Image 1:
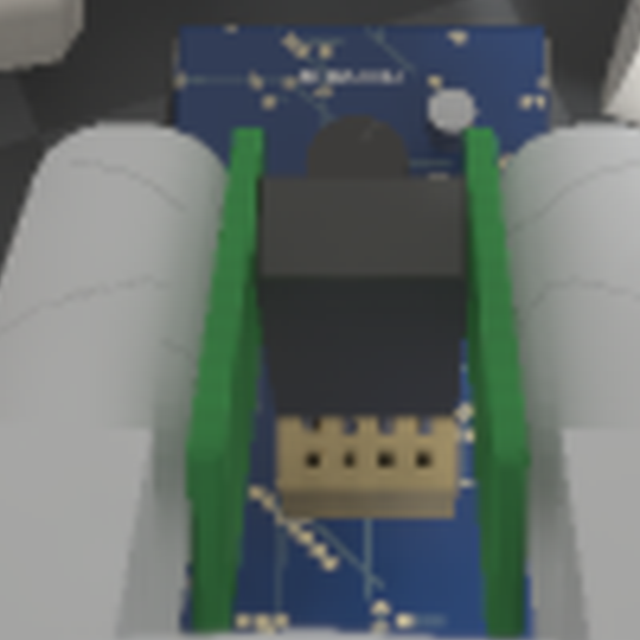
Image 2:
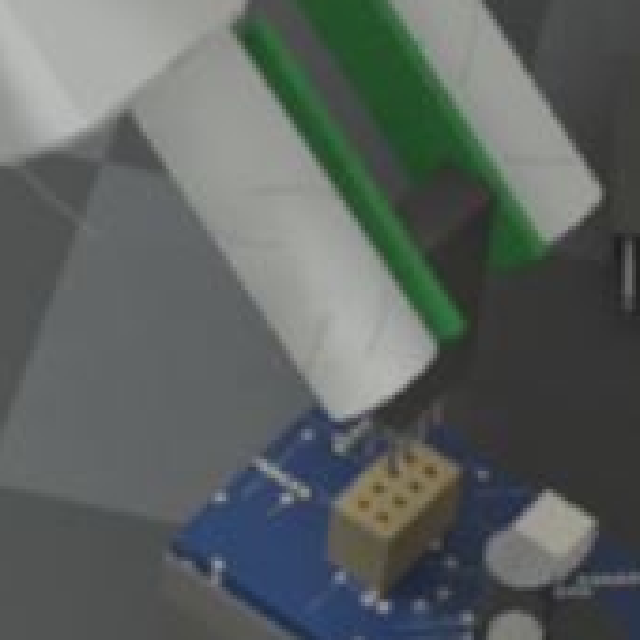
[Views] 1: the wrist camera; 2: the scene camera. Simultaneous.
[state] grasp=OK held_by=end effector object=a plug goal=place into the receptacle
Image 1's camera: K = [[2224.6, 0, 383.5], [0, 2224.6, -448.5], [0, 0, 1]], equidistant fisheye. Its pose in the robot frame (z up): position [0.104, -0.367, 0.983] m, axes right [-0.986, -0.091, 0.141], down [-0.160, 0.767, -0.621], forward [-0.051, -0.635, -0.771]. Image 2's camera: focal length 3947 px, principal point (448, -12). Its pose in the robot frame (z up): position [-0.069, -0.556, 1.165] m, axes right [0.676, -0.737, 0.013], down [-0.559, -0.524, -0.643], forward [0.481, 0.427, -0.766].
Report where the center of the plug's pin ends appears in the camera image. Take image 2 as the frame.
(403, 438)
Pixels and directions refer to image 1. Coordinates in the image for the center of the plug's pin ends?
(367, 410)
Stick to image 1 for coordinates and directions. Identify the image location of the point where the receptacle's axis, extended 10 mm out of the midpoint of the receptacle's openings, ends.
(366, 399)
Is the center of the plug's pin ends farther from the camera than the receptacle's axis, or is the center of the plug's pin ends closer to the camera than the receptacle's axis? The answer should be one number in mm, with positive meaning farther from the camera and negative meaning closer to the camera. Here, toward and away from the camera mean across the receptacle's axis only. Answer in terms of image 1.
0.0
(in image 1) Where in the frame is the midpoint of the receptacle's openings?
(367, 441)
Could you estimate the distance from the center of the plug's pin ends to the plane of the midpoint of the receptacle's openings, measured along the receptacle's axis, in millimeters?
7.5 mm
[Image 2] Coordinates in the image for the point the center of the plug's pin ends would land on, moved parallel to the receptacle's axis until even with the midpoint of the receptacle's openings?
(396, 486)
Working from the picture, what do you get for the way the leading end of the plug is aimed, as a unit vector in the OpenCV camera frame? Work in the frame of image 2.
[-0.10, 0.72, 0.68]
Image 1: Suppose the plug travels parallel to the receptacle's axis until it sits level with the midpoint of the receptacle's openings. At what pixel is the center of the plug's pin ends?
(368, 441)
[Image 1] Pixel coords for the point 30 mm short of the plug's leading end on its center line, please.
(362, 250)
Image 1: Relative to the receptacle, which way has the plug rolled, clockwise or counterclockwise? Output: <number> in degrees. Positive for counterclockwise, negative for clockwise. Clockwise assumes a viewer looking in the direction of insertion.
0.0
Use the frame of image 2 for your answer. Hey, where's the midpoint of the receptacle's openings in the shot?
(397, 486)
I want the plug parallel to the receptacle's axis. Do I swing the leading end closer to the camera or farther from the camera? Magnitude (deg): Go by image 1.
0.0°
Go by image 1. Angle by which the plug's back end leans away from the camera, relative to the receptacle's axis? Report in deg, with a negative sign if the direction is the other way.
0.0
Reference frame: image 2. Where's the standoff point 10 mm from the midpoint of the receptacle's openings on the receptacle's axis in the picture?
(406, 421)
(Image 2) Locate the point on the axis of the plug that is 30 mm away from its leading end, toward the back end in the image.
(433, 229)
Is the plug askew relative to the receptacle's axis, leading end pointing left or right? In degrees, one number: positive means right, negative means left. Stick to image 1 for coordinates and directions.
0.1
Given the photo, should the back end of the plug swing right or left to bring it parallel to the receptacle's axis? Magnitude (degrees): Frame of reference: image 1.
right, 0.1°
